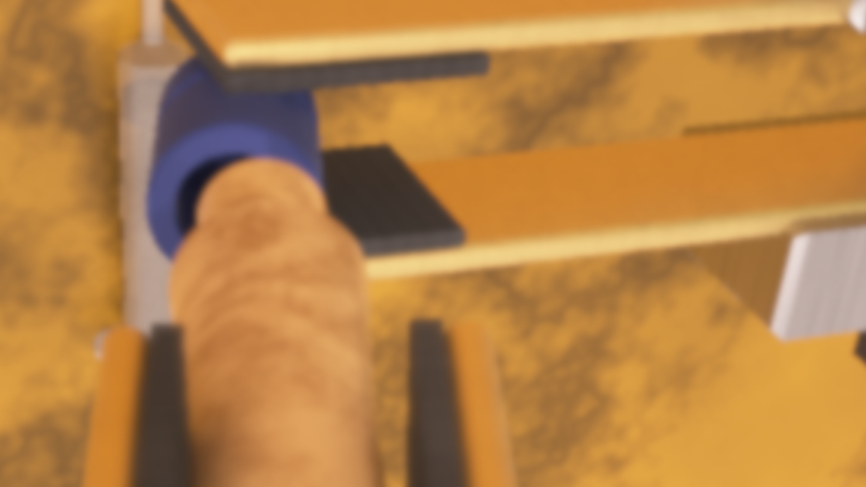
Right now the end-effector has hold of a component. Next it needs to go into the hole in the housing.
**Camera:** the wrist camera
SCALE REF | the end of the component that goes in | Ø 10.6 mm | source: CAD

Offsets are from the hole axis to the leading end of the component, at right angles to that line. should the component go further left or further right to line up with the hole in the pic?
further left
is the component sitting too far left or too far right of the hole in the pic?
too far right
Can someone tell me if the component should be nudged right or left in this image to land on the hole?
It should be nudged left.
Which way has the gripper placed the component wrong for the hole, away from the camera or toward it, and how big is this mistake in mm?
Toward the camera, 4.6 mm.
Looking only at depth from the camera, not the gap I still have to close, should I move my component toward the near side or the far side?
Toward the far side.
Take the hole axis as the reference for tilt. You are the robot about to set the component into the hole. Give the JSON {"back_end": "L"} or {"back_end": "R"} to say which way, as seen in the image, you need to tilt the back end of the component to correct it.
{"back_end": "L"}
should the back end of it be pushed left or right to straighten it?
left
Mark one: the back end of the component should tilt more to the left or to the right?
left
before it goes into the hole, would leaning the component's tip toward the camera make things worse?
yes
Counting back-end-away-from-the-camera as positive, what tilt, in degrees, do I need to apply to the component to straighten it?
-3 degrees
